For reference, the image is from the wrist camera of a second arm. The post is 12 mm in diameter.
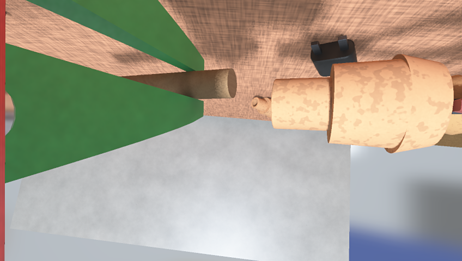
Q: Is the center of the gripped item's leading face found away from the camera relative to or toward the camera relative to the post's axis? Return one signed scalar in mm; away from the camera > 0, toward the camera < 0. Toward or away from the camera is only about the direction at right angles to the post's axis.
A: -2.2
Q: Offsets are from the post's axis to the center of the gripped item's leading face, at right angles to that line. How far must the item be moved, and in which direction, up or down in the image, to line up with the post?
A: 8.6 mm up
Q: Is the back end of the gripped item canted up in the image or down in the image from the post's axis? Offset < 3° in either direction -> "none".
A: none
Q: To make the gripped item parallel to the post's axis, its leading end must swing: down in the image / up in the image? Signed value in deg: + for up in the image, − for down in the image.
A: -1.4
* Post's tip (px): (232, 83)
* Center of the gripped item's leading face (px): (274, 104)
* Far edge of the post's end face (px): (236, 83)
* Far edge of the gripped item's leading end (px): (278, 102)
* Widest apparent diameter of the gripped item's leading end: 50 px
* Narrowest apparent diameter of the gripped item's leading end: 8 px
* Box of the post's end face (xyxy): [227, 68, 236, 98]
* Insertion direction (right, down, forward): [-0.94, -0.02, 0.33]
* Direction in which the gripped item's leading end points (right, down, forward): [-0.94, -0.04, 0.33]
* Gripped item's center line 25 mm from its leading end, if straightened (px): (347, 102)
